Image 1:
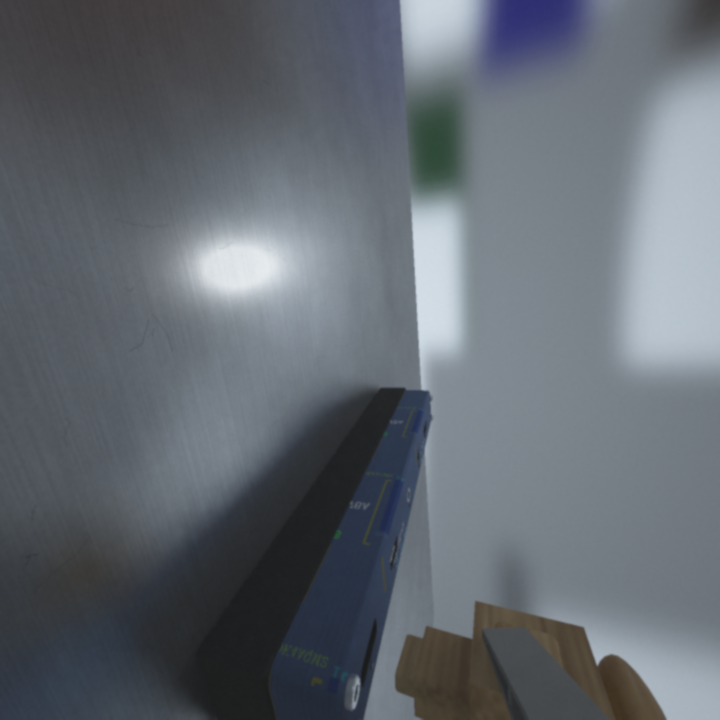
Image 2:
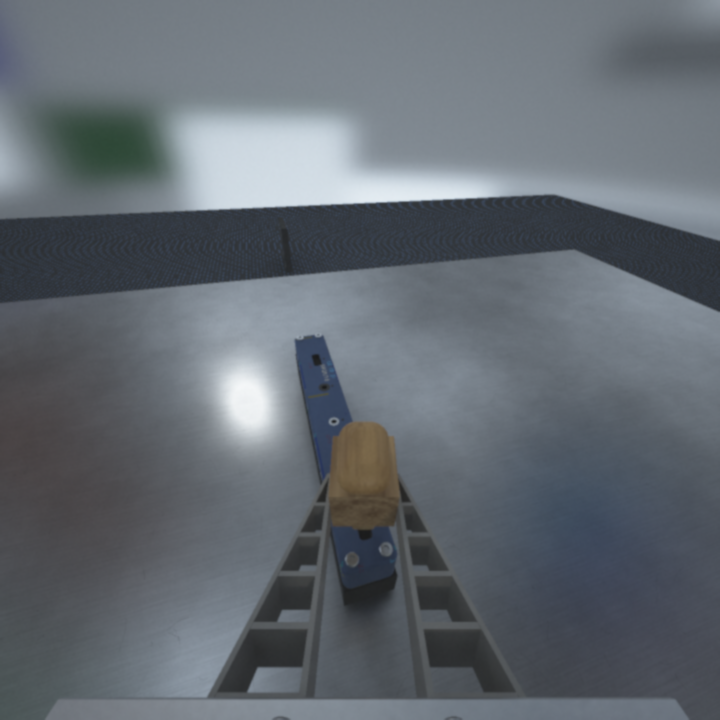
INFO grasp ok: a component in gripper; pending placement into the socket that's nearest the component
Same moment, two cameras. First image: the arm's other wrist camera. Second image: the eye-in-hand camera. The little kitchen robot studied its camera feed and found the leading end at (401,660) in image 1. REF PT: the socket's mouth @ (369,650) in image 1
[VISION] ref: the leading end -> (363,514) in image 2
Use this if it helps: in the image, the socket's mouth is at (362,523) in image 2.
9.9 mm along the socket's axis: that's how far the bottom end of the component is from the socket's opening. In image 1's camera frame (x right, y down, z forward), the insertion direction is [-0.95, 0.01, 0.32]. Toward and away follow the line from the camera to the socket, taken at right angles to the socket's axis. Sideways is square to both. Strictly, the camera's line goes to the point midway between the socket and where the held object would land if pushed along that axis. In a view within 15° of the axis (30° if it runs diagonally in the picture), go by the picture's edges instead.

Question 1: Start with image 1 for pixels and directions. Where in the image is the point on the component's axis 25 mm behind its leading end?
(494,691)

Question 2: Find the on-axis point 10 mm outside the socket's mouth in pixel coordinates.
(402,660)

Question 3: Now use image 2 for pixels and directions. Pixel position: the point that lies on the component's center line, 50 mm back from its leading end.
(363,461)

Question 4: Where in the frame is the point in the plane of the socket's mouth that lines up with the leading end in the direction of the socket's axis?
(362,523)

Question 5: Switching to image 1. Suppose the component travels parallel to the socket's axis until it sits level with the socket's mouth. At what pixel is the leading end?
(369,650)

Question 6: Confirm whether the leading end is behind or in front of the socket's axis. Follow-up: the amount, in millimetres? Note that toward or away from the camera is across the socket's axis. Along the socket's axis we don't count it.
0.0 mm

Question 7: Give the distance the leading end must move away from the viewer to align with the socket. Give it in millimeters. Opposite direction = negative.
0.0

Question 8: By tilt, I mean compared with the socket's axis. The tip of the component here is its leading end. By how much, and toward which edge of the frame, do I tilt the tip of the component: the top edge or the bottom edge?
2° toward the bottom edge

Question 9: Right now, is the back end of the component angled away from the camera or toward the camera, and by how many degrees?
Toward the camera, 3 degrees

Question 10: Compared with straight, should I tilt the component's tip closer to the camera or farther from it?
Closer to the camera.

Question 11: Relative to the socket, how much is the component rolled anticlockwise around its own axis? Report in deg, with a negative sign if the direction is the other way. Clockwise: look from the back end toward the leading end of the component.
-16
